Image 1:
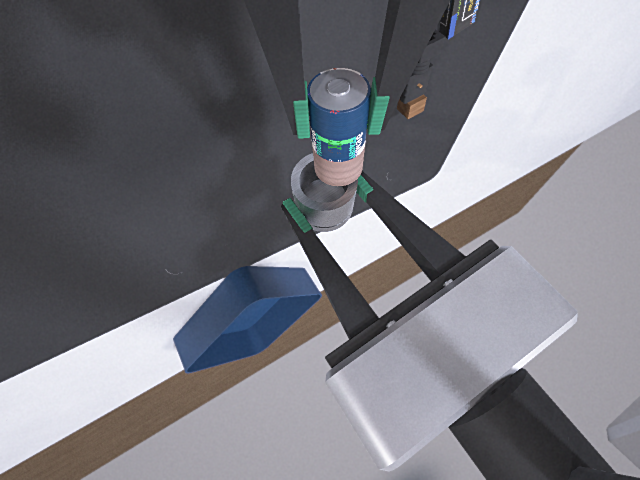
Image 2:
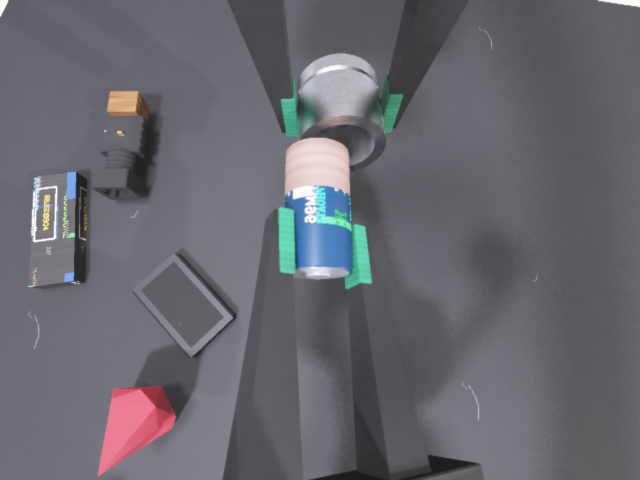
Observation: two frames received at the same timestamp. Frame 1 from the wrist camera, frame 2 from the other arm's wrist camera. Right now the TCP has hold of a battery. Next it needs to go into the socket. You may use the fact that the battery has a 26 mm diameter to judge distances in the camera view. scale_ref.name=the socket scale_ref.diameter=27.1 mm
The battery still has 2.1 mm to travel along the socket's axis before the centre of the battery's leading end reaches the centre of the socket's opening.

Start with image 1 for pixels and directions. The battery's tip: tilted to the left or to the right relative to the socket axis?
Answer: right
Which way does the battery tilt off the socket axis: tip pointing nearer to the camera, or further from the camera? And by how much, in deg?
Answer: 7 degrees nearer
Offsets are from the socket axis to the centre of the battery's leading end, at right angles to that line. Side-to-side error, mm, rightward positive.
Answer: 7.4 mm
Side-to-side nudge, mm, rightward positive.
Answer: -7.4 mm
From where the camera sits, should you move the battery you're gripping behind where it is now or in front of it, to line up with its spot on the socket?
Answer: In front
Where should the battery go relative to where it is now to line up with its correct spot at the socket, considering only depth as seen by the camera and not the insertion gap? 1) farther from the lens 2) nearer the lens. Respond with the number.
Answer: 2
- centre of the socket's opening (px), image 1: (324, 180)
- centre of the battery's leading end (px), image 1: (338, 166)
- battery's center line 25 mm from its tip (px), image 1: (338, 133)
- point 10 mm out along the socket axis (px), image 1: (324, 170)
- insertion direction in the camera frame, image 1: [0.01, 0.32, 0.95]
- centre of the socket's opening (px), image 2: (341, 147)
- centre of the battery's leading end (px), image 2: (317, 155)
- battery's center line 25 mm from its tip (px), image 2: (317, 211)
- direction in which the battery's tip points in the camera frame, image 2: [-0.01, -0.96, 0.28]
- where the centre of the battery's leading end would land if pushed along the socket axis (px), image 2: (317, 150)
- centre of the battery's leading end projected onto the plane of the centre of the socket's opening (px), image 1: (338, 168)
